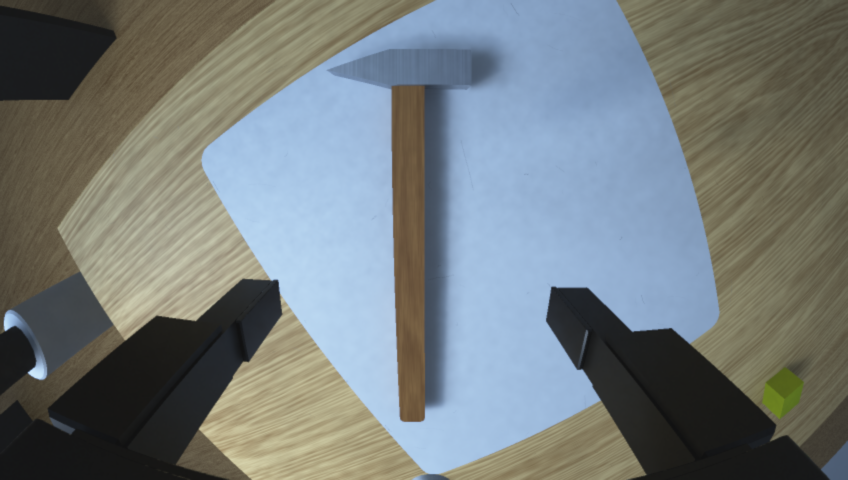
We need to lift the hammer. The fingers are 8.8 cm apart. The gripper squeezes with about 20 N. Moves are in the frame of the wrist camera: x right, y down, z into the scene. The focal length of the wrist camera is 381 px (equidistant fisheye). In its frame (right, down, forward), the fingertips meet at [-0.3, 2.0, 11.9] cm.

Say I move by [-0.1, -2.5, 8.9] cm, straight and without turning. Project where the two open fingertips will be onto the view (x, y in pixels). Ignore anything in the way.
[336, 229] and [495, 233]

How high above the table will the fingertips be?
3.0 cm

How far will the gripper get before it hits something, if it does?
All the way
